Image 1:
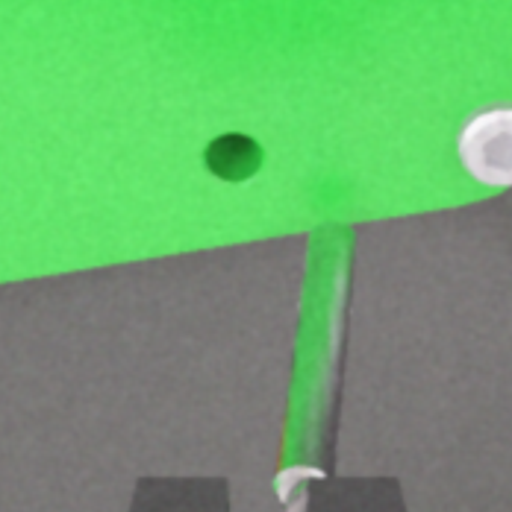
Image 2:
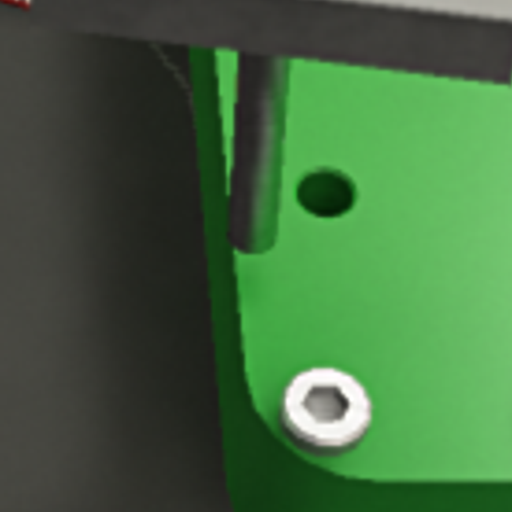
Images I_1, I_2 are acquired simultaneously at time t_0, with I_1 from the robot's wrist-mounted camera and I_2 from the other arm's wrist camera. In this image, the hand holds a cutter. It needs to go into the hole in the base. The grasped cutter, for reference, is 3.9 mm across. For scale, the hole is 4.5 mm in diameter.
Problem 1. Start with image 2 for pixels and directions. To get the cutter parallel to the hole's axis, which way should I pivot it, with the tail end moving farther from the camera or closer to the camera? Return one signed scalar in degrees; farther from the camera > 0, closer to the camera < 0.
-6
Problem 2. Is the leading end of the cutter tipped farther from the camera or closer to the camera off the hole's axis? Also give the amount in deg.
6° closer
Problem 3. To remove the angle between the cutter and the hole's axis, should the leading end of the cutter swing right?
No
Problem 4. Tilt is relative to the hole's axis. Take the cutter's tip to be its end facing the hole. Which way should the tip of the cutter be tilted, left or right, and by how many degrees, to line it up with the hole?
Left, 4 degrees
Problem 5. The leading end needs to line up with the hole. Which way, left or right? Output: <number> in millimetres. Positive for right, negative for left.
5.0
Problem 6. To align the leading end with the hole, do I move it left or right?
Right
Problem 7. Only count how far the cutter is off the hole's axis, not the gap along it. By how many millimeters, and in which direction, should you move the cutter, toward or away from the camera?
8.0 mm away from the camera
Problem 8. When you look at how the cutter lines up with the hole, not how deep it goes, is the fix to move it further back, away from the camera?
Yes
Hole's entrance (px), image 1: (234, 160)
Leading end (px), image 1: (333, 237)
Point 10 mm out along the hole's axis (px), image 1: (231, 230)
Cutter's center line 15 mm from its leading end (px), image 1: (317, 367)
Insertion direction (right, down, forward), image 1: [0.00, -0.42, 0.91]
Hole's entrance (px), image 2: (325, 192)
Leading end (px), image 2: (251, 239)
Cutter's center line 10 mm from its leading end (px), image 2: (257, 152)
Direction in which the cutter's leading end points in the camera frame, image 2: [0.07, 0.68, 0.73]
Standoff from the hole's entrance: 3.1 mm
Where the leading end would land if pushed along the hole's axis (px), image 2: (248, 261)
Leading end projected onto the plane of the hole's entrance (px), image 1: (332, 216)
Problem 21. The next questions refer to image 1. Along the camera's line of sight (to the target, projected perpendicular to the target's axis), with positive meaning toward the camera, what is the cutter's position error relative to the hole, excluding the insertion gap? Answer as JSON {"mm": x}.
{"mm": -5.4}
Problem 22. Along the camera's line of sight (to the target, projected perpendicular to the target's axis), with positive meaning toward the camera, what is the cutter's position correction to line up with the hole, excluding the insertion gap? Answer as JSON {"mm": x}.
{"mm": 5.4}
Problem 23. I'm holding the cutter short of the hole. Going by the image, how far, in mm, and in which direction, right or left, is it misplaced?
7.8 mm, right
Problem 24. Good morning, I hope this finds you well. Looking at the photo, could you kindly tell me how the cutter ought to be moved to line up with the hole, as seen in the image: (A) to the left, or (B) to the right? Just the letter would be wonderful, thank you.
A
